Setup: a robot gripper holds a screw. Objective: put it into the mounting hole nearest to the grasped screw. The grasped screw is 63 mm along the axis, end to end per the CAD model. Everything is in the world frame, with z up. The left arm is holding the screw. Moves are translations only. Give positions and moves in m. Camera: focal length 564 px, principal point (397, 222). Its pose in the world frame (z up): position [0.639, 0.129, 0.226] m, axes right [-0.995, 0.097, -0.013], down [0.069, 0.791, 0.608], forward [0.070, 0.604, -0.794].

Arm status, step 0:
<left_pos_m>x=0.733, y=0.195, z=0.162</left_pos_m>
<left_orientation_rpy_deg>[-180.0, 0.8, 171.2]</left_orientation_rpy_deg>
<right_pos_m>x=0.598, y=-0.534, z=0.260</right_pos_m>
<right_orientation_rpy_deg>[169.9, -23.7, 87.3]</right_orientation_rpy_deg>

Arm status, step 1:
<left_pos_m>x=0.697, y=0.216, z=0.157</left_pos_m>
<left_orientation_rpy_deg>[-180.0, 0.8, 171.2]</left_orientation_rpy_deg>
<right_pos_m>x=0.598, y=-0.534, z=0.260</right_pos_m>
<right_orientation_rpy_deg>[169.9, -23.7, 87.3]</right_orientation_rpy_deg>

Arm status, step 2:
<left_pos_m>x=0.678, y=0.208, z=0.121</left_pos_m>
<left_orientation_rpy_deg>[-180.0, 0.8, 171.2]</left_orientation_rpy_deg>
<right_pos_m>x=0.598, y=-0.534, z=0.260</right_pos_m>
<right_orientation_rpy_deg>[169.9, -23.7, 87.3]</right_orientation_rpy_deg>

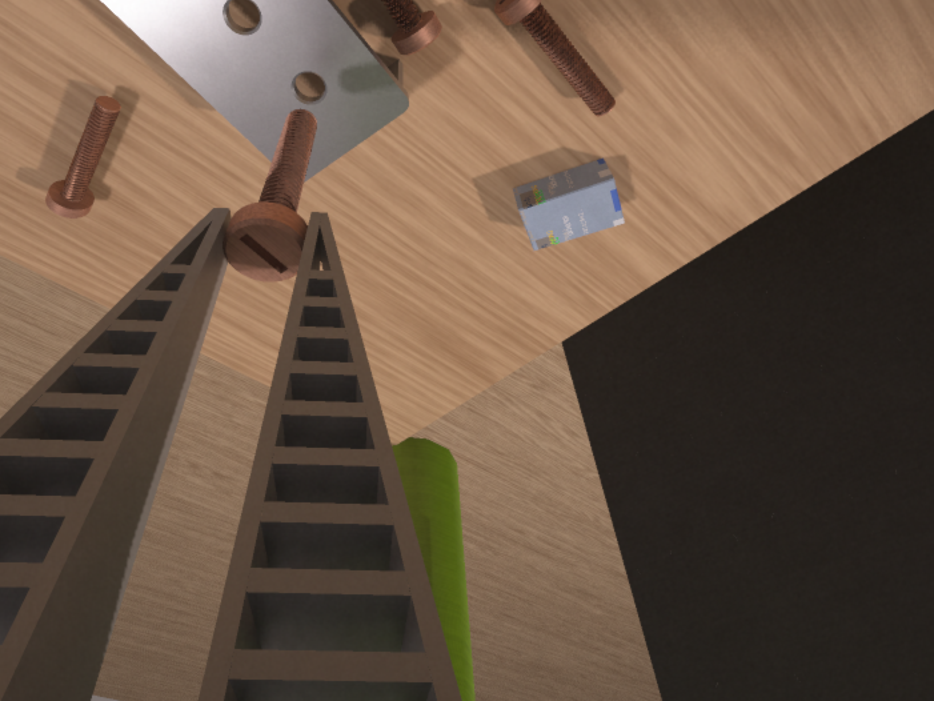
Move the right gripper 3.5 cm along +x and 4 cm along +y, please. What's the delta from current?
x=0.035, y=0.040, z=0.000
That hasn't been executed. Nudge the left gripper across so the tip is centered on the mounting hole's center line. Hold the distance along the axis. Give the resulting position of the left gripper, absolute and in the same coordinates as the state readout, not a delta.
x=0.679, y=0.208, z=0.121
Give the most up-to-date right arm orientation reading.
[169.9, -23.7, 87.3]
